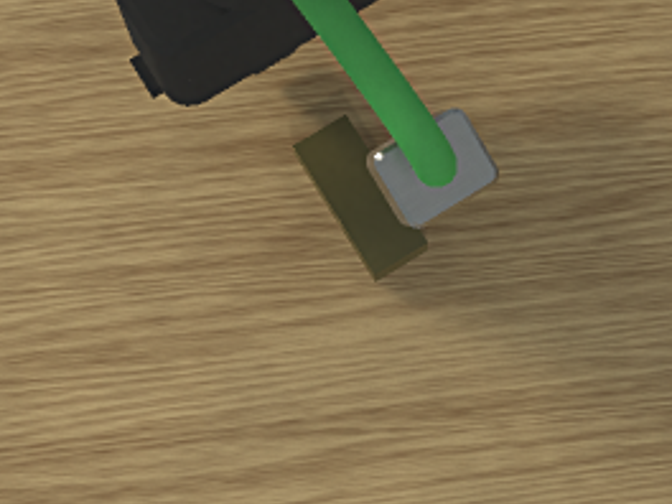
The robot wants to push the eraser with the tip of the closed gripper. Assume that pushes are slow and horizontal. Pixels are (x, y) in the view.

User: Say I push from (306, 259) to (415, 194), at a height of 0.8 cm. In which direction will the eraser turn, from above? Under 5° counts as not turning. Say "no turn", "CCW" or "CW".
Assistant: CCW
